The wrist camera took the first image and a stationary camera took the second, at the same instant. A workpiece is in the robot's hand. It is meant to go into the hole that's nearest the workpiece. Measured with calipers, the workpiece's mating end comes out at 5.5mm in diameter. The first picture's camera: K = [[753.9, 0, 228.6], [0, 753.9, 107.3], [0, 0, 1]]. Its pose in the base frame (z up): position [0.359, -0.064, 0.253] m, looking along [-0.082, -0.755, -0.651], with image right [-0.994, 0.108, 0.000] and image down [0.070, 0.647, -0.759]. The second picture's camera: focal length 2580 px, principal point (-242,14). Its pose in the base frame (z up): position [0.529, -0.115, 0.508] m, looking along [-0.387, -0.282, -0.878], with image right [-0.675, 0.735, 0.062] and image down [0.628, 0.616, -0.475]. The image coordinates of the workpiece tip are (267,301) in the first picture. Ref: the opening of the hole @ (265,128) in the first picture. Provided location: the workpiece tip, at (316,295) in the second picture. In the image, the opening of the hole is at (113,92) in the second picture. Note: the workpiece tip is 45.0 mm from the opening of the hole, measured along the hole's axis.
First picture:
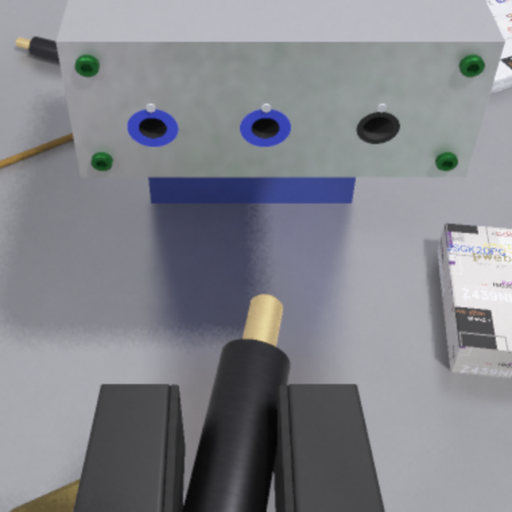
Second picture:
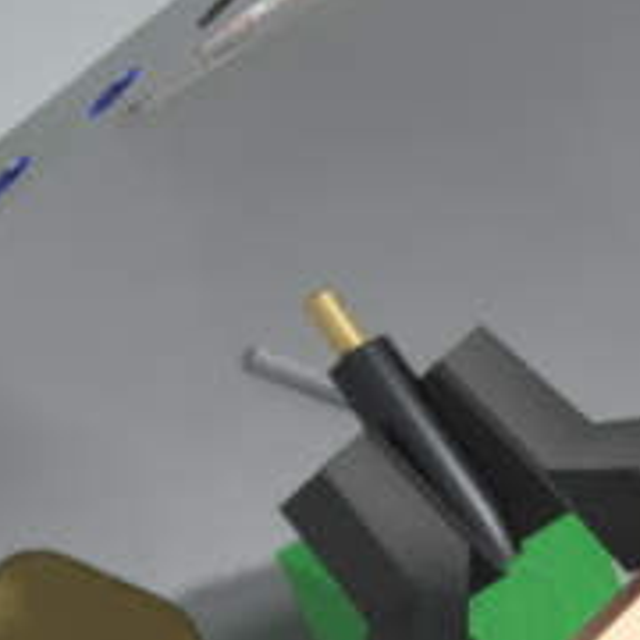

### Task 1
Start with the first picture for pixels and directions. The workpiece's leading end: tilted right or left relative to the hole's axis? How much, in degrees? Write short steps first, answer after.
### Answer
Leading end at (267,301)
30 mm back along its center line: (230,481)
If it were straight, that would be at (276,486)
The difference has a component of 45.2 px left
At about 7.29 px/mm, that's 45.2 / 7.29 = 6.2 mm
Its back end leans asin(6.2 / 30) = 12° that way, so its leading end points right
Answer: Right, 12 degrees

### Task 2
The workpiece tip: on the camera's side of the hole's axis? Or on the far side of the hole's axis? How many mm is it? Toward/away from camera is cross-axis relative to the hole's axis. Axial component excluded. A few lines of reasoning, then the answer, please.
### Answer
The first picture: leading end at (267,301), hole at (265,128)
The second picture: leading end at (316,295), hole at (113,92)
Let g be the gap along the axis, d the offset away from the first picture's camera, and s the offset to the right in the first picture
s ≈ -1.2 mm
In the first picture it looks 28.9 mm out along the axis: 0.67 g + 0.74 d = 28.9
In the second picture it looks 43.6 mm out along the axis: 0.98 g + 0.19 d + 0.08 s = 43.6
Solving: g = 44.9 mm, d = -1.6 mm
Answer: Camera's side, 1.6 mm

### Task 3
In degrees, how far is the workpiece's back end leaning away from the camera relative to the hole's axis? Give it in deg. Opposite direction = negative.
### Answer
-1

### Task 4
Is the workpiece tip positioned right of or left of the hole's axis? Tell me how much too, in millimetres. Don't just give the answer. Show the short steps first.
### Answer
Leading end at (267,301), hole at (265,128)
Gap along the axis ≈ 45.0 mm
Pushed straight in, it lands at (259,122)
Its miss has a component of 5.7 px left
Scale that way ≈ 4.7 px/mm
Offset = 5.7 / 4.7 = 1.2 mm
Answer: Left, 1.2 mm
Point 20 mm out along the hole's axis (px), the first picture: (269,197)
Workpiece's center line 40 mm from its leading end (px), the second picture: (472,519)
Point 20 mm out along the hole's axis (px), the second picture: (203,180)
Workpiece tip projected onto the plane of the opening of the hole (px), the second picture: (109,92)
